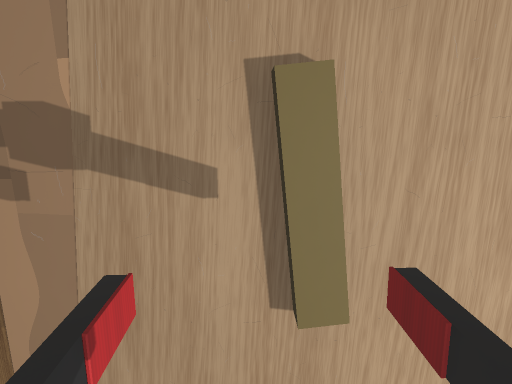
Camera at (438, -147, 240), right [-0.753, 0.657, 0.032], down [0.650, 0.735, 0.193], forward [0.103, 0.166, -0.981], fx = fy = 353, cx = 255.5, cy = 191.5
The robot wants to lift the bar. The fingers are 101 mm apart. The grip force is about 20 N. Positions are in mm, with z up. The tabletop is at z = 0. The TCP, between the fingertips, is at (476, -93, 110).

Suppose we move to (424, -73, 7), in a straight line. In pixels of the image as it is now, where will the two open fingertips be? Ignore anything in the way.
(257, 193) and (404, 190)

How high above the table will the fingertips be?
7 mm

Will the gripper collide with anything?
No
